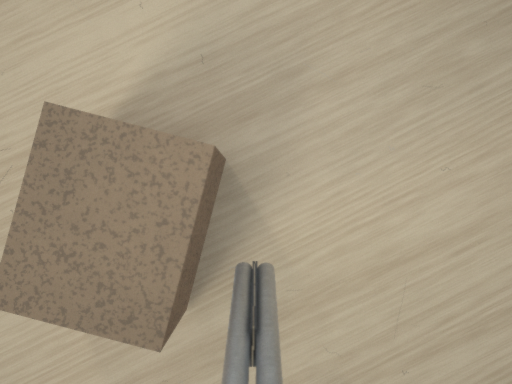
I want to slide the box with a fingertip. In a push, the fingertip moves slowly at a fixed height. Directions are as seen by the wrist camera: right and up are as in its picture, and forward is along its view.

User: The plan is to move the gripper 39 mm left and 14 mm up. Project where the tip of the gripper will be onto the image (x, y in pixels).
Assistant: (159, 244)

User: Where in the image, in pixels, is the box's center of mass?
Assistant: (126, 221)

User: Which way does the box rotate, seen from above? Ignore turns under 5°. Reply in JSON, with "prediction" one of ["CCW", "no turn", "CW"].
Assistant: {"prediction": "no turn"}

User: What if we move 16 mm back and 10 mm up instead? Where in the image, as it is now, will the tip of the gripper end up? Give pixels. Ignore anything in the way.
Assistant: (254, 261)
